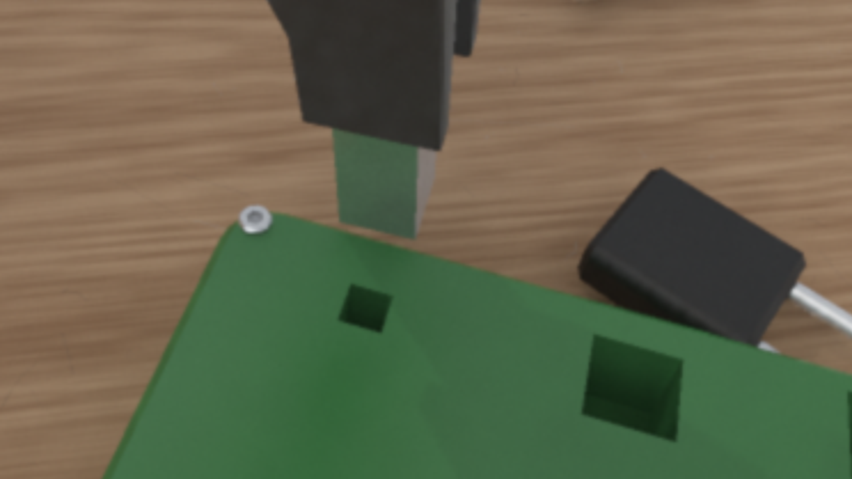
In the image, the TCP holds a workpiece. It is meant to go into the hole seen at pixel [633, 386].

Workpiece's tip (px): (387, 199)
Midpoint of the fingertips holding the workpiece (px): (392, 76)
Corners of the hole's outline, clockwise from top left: (593, 333), (683, 359), (676, 442), (581, 414)
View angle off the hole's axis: 33°
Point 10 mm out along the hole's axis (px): (650, 357)
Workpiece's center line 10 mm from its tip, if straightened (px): (392, 166)
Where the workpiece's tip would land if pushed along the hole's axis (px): (386, 210)
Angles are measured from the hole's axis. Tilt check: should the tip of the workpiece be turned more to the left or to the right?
left
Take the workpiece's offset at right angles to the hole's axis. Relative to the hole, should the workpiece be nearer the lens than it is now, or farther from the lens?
Nearer
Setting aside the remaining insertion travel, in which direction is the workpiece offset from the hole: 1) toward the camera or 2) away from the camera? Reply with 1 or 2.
2
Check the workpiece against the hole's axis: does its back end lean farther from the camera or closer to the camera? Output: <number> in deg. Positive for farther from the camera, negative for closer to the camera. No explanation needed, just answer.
-5
